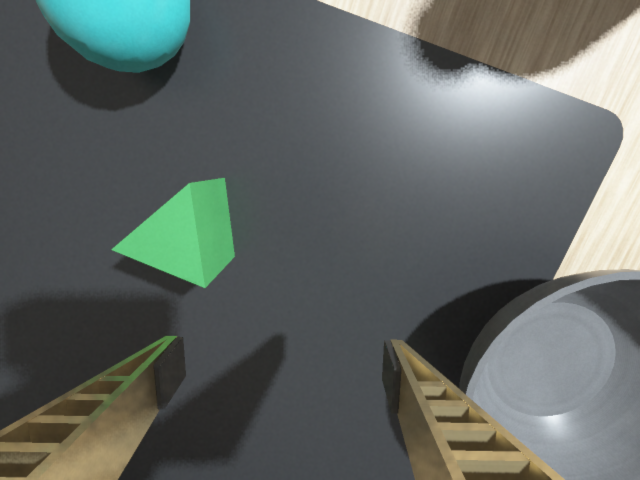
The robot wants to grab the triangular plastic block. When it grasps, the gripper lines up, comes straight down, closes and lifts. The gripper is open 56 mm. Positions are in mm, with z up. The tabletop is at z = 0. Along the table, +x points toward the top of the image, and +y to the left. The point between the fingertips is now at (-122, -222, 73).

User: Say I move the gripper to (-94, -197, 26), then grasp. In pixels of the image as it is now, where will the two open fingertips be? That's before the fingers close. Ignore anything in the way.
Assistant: (160, 229) and (301, 231)

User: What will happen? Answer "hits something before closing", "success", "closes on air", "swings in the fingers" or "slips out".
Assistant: hits something before closing

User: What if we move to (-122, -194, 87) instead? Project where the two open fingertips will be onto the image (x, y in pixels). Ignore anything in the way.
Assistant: (50, 385) and (277, 389)

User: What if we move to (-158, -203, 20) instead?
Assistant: (194, 364) and (317, 366)

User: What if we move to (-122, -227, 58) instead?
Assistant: (218, 331) and (390, 333)

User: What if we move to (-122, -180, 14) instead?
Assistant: (140, 285) and (265, 287)

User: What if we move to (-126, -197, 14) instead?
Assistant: (181, 293) and (305, 296)

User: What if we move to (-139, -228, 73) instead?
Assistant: (208, 408) and (398, 411)

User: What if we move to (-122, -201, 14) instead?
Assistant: (188, 285) and (312, 287)
